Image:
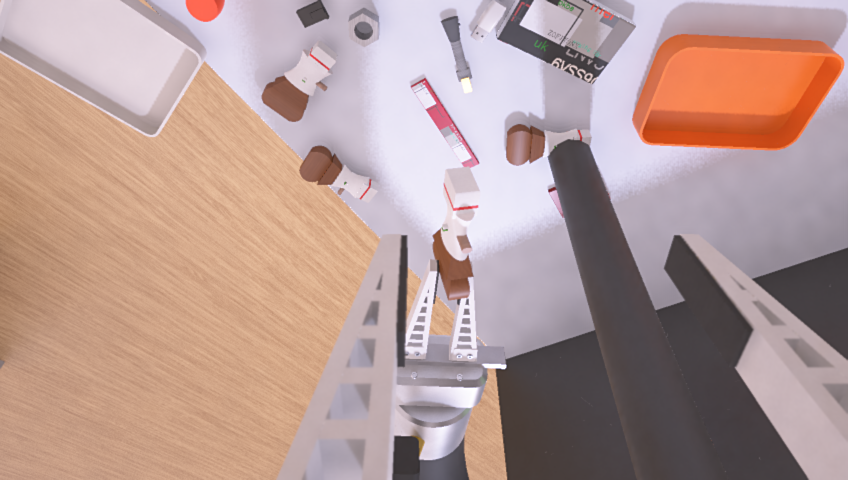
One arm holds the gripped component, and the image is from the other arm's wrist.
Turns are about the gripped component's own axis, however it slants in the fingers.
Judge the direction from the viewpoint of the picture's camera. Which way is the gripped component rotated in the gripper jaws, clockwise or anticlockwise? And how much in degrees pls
anticlockwise, 13 degrees

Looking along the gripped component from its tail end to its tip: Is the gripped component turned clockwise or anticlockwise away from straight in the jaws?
clockwise

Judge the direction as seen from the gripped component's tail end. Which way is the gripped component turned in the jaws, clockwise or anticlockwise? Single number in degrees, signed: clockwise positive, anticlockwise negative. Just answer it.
13

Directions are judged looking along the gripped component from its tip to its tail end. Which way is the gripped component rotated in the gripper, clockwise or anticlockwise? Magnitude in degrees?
anticlockwise, 13 degrees
